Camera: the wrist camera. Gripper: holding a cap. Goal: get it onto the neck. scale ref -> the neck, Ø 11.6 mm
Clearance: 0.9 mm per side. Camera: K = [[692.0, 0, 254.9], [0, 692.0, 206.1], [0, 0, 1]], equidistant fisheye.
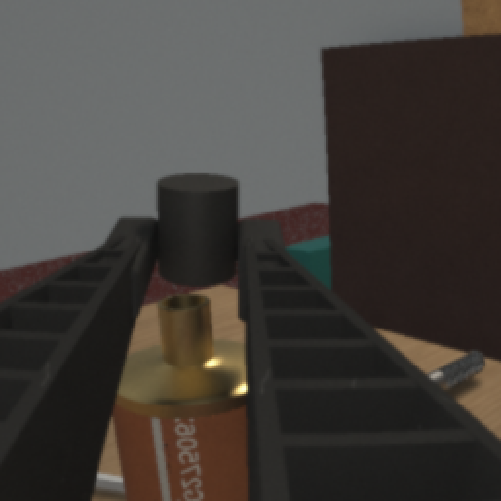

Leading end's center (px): (197, 272)
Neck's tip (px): (183, 301)
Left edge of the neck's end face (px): (156, 303)
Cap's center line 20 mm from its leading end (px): (198, 186)
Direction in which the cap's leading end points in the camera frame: [-0.03, 0.97, 0.25]
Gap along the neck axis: 4.4 mm
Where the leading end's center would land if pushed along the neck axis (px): (199, 291)
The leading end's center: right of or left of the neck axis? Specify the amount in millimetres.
Right, 3.7 mm
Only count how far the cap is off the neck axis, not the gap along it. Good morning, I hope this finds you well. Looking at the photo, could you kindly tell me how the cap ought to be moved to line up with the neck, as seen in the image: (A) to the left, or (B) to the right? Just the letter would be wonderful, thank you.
A
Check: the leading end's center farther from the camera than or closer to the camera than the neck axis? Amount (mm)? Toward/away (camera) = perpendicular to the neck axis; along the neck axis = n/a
Farther, 6.9 mm
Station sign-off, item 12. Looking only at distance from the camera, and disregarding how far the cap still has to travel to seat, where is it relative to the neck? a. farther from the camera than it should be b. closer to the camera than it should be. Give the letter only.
a
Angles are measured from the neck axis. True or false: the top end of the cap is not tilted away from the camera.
True
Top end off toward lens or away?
toward
